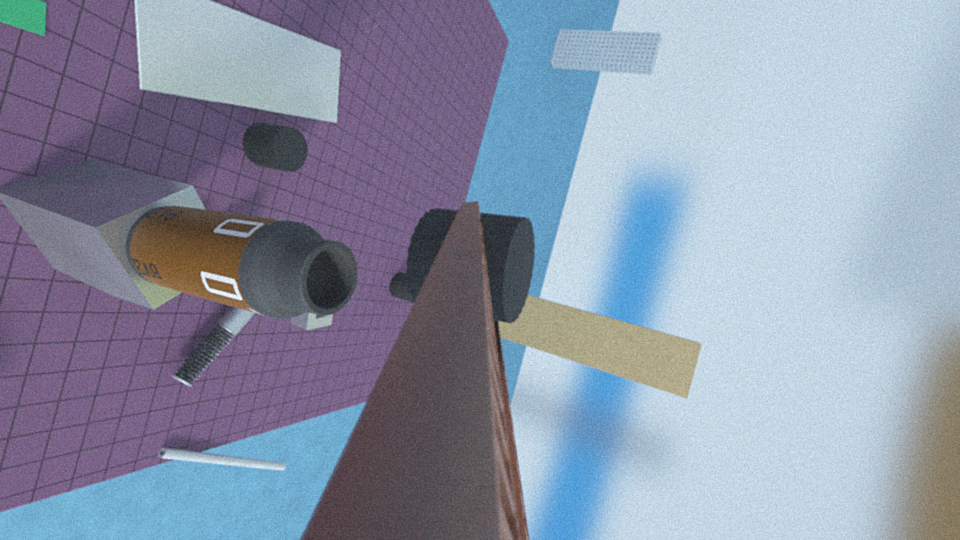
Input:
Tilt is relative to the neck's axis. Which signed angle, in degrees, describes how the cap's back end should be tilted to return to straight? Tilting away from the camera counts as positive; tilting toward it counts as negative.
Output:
-6°
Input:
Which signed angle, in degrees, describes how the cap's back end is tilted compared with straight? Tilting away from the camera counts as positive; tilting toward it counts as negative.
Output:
+6°
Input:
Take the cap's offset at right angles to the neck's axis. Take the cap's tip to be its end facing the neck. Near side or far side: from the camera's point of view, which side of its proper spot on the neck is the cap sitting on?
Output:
Far side
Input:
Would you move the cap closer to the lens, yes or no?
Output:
Yes
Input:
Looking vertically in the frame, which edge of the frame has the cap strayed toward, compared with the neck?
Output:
The top edge
